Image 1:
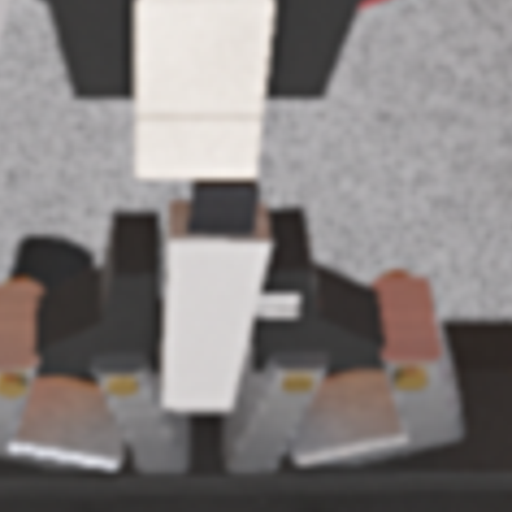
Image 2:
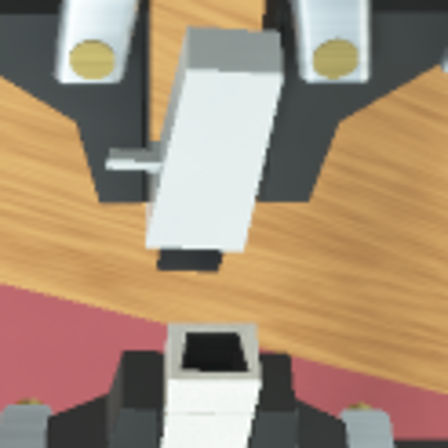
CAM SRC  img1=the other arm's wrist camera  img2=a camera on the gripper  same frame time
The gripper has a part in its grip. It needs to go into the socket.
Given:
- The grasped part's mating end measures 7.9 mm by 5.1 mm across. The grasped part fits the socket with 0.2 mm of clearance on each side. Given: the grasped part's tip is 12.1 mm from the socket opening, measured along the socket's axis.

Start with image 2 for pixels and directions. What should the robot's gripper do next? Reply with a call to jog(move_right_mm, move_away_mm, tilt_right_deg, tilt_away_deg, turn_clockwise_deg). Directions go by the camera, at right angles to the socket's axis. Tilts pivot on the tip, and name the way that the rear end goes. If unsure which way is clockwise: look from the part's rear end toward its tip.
jog(5.0, -6.3, -4, 7, 0)
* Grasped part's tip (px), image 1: (225, 172)
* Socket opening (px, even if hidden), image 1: (194, 145)
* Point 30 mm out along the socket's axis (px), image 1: (185, 313)
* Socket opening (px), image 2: (213, 351)
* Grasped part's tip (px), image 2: (186, 254)
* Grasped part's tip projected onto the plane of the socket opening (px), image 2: (181, 307)
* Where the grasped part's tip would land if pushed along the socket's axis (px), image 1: (231, 97)
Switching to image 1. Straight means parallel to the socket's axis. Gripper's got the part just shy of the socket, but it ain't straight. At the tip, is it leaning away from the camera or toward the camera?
Away
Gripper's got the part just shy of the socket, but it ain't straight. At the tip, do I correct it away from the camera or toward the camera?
Toward
